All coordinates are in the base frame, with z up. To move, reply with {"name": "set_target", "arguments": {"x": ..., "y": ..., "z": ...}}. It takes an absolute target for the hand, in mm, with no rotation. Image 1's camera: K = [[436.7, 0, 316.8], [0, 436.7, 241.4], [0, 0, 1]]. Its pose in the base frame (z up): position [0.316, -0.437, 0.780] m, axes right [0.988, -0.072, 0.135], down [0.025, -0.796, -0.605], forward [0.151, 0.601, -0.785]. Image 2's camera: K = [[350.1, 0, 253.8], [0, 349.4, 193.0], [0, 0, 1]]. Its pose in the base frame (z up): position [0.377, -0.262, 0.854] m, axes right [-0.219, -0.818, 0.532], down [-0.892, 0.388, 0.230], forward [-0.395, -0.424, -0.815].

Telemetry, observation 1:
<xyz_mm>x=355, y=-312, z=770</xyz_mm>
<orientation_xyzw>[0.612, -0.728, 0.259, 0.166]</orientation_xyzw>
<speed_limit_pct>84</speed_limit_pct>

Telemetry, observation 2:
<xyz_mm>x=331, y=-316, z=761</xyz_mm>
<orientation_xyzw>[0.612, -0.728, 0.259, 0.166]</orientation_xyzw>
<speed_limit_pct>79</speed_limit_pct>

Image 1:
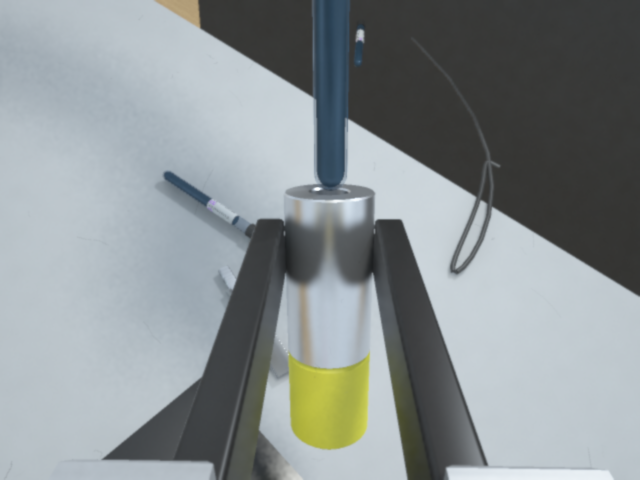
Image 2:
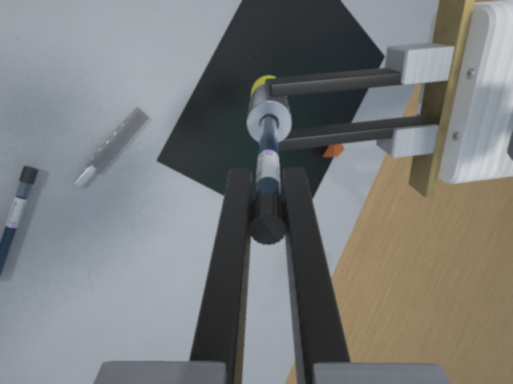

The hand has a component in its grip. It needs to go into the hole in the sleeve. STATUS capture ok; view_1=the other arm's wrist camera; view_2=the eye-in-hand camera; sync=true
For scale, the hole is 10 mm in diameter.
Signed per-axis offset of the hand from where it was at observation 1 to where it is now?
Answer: x=-24, y=-4, z=-9
